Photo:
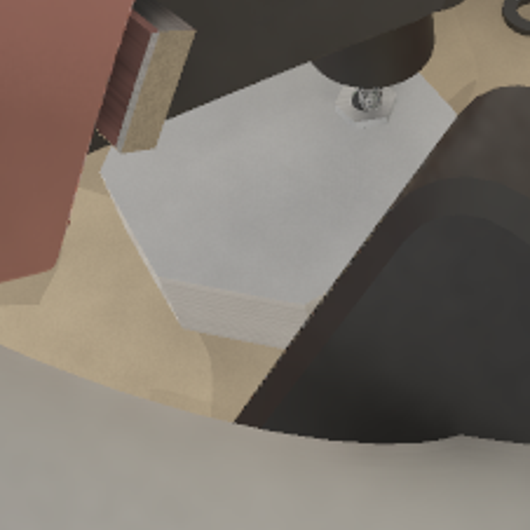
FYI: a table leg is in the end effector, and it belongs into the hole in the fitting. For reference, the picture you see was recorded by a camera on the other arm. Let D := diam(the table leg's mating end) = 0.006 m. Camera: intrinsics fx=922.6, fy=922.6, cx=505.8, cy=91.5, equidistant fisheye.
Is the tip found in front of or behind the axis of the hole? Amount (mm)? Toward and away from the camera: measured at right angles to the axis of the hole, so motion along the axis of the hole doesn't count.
In front, 1.1 mm
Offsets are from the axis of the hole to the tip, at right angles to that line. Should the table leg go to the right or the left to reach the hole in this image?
The left
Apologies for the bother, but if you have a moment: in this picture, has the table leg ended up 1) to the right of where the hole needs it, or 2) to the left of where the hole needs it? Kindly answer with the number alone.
1
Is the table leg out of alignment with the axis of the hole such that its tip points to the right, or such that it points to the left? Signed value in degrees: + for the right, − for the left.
-1
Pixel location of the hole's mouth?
[365, 98]
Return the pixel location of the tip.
[370, 101]
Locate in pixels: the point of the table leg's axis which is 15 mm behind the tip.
[370, 60]
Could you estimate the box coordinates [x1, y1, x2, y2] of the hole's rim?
[351, 88, 380, 109]
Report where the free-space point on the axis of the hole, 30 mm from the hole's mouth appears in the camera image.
[361, 12]
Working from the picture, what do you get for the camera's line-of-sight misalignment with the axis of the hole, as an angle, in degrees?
40 deg
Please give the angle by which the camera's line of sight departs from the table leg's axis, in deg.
40 deg
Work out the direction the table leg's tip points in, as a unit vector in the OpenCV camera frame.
[-0.10, 0.65, 0.75]
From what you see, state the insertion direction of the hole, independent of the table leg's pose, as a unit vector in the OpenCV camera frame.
[-0.08, 0.65, 0.75]
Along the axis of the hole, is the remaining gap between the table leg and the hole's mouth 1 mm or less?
Yes
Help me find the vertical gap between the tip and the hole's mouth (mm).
0.2 mm
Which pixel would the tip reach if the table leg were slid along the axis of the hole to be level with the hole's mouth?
[370, 102]
